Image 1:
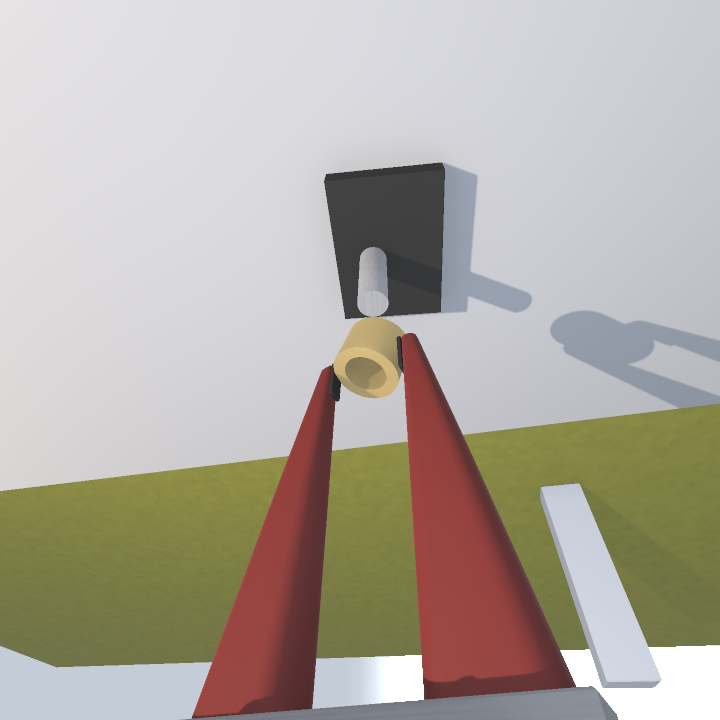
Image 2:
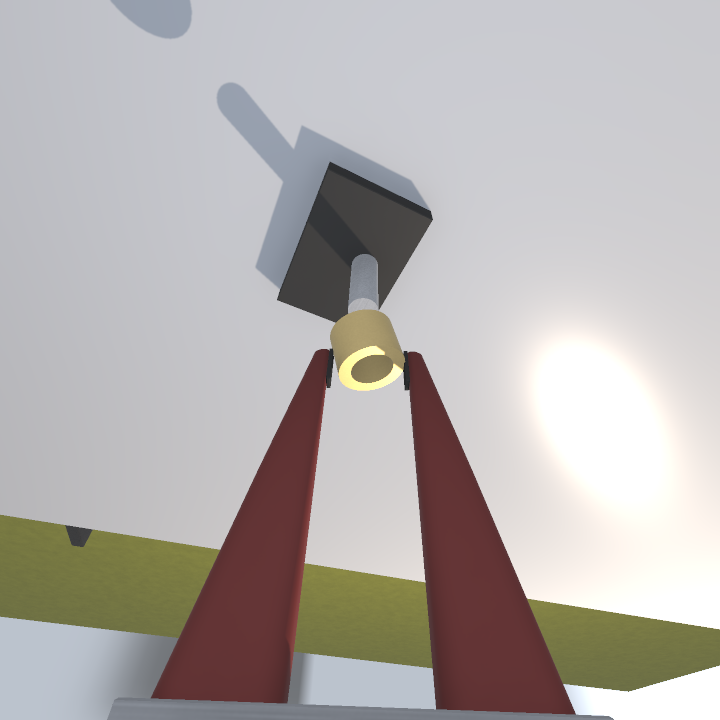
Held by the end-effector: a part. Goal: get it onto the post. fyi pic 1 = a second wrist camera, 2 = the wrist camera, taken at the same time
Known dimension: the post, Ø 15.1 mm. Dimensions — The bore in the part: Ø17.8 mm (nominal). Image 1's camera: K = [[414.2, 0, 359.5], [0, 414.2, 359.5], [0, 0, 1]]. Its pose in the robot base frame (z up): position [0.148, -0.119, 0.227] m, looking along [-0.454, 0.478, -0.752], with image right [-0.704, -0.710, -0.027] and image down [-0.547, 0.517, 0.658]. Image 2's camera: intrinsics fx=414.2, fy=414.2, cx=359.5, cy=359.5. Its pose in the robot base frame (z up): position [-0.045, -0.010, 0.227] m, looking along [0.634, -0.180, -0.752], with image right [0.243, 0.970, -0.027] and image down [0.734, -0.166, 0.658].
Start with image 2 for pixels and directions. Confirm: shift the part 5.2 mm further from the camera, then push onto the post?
Not yet. Tilt the part's back end 14° to the left and 7° nearer to the camera, pivoting on its leading end. Then make that move, and guide it straight on.
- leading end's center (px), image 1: (379, 342)
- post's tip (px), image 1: (372, 304)
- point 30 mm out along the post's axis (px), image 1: (372, 342)
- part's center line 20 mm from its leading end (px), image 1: (366, 371)
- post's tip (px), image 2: (363, 311)
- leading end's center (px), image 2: (361, 332)
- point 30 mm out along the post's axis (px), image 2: (361, 350)
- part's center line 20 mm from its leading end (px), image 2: (371, 367)
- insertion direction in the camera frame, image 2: [0.03, -0.66, 0.75]
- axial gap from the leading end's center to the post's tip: 24.5 mm
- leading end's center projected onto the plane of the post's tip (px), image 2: (362, 302)
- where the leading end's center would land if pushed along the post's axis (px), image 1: (378, 311)

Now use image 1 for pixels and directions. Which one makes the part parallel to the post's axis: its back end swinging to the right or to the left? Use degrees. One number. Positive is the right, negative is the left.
16

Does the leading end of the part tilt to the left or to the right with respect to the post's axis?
right

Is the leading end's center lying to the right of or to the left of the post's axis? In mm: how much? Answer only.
right, 2.9 mm

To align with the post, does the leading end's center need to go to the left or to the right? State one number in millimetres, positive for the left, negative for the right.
2.9
